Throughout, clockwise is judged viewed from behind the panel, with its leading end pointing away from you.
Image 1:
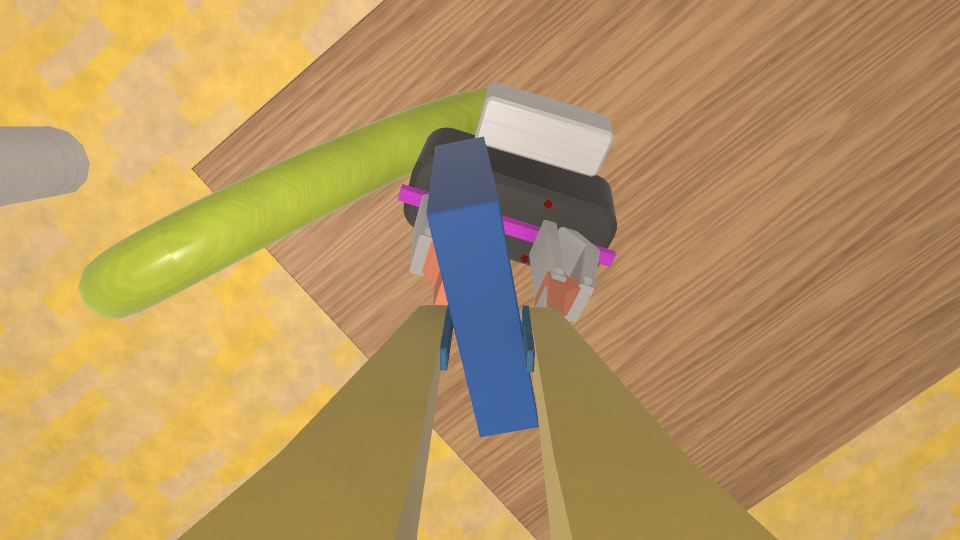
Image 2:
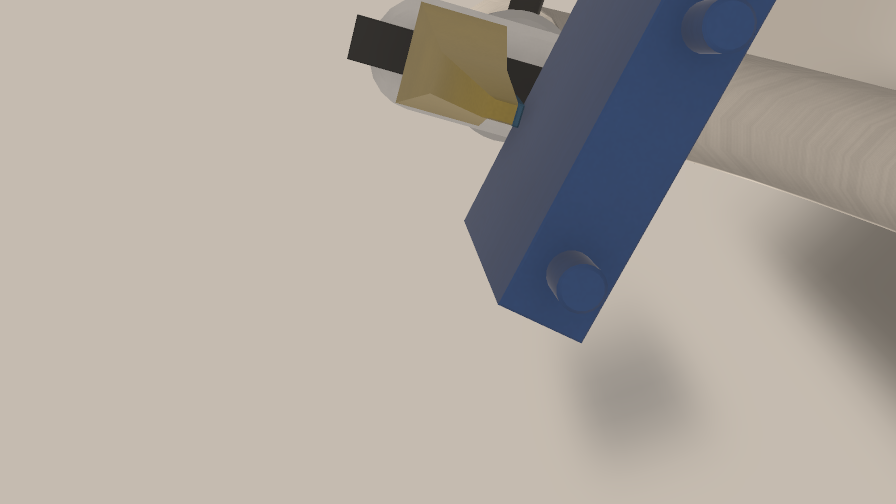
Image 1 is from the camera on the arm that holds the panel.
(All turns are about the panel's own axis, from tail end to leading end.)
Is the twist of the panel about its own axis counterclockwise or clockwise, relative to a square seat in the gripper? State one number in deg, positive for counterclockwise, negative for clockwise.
+11.2
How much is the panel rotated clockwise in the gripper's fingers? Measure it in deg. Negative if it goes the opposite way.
-11.2
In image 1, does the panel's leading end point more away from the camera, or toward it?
away
